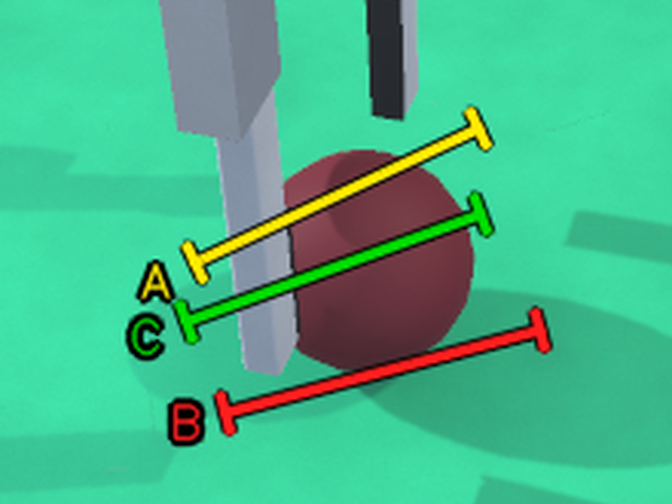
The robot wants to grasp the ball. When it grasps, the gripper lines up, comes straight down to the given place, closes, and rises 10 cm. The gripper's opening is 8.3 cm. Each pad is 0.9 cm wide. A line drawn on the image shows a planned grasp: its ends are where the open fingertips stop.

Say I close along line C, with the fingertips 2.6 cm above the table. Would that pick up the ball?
Yes.
